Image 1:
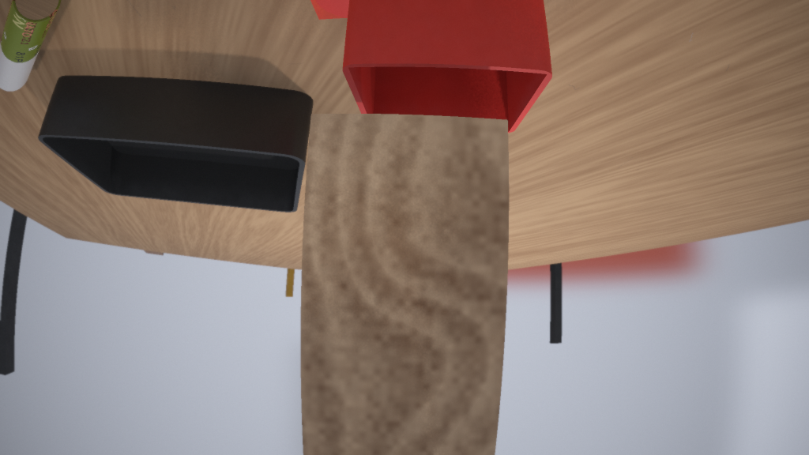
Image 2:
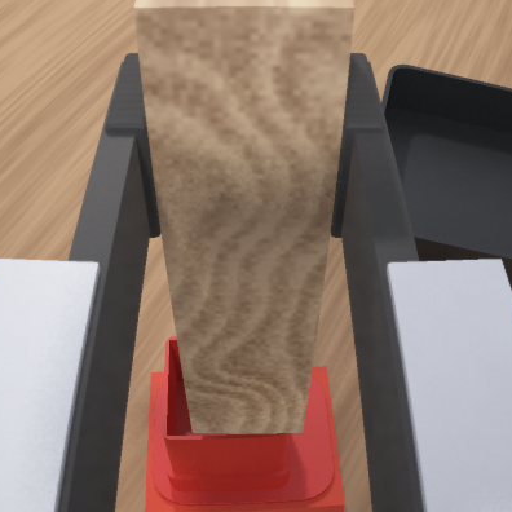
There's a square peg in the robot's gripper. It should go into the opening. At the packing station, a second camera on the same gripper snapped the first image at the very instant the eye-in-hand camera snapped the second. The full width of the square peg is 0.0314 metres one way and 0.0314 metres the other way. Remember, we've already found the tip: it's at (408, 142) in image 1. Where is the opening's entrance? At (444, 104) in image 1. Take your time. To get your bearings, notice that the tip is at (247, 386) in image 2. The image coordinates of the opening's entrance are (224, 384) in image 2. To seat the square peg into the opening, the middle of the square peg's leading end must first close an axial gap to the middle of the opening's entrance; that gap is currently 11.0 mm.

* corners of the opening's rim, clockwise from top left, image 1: (348, 67), (547, 74), (508, 131), (372, 128)
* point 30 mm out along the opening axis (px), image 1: (442, 242)
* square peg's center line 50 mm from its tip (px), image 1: (400, 398)
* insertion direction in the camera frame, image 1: [0.03, -1.00, 0.07]
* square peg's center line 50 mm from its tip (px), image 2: (246, 285)
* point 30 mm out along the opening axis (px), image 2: (220, 333)
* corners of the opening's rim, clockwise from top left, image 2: (169, 339), (276, 336), (284, 432), (166, 435)
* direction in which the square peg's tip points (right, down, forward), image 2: [0.00, 0.77, 0.63]
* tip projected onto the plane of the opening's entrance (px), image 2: (247, 403)
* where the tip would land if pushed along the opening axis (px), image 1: (410, 90)
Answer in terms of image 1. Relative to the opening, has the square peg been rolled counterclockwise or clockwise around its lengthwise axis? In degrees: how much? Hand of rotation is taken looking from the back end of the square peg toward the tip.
clockwise, 3°
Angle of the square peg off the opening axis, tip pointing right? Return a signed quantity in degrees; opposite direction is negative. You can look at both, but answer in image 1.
0
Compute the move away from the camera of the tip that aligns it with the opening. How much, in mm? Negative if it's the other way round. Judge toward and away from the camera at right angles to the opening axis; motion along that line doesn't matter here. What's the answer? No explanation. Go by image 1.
7.2
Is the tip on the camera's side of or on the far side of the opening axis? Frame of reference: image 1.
camera's side
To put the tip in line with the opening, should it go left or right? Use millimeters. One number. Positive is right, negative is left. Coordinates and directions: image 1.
7.2
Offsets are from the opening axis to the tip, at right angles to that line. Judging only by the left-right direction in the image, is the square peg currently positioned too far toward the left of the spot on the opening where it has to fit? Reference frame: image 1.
Yes
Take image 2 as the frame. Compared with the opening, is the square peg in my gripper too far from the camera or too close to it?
It's too close to the camera.
